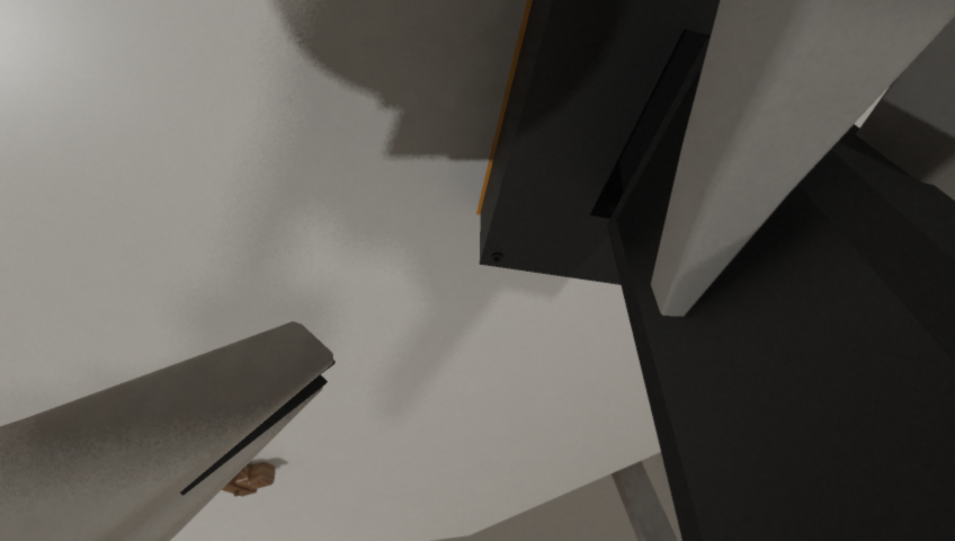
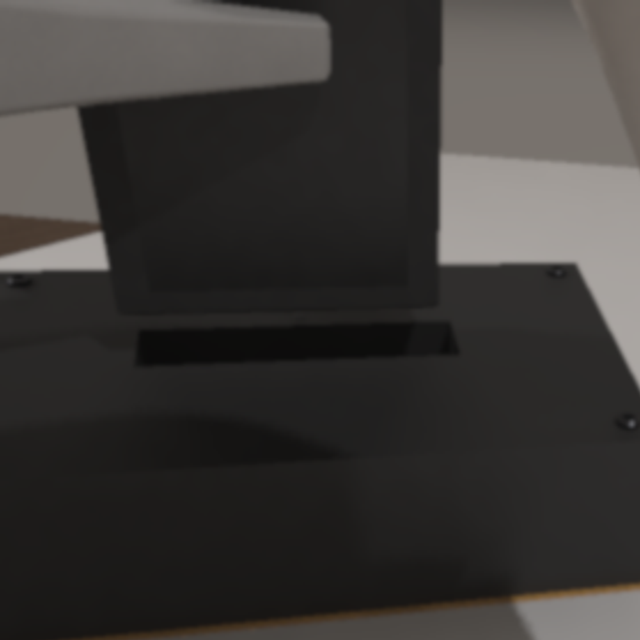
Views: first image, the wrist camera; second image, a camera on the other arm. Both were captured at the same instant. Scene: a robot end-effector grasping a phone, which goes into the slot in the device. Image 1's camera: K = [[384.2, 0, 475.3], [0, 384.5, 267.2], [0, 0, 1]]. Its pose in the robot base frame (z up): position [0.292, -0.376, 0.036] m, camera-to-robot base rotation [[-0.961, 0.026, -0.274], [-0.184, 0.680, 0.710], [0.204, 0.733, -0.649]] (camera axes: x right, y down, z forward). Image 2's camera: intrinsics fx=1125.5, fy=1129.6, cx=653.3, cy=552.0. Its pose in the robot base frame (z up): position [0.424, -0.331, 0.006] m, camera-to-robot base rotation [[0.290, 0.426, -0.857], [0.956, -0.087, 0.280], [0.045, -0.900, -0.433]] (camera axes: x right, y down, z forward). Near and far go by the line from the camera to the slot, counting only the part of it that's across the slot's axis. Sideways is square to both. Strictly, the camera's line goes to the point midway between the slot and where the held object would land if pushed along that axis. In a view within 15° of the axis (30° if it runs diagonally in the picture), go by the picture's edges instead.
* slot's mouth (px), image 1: (650, 143)
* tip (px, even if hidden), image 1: (666, 150)
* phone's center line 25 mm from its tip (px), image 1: (695, 208)
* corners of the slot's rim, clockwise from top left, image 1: (683, 28), (736, 41), (627, 221), (589, 215)
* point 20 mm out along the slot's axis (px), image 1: (673, 183)
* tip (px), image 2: (283, 298)
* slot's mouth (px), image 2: (301, 342)
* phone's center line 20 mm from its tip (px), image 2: (273, 191)
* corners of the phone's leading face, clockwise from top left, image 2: (128, 289), (424, 283), (431, 307), (126, 315)
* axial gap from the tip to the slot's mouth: 8 mm
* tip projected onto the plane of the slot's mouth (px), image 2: (287, 341)
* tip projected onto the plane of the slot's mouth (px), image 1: (656, 135)
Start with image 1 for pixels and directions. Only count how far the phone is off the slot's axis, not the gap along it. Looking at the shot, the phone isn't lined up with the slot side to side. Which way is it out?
Right
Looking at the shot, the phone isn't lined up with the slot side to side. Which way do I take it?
Left
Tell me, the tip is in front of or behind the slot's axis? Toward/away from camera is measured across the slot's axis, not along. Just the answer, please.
in front
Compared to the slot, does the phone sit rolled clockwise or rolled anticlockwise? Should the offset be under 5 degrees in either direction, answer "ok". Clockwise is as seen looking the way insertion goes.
ok
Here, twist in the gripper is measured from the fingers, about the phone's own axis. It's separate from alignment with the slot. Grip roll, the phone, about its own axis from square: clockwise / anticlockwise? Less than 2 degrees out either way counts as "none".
clockwise
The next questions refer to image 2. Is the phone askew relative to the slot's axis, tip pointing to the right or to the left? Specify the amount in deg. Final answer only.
1 degree left
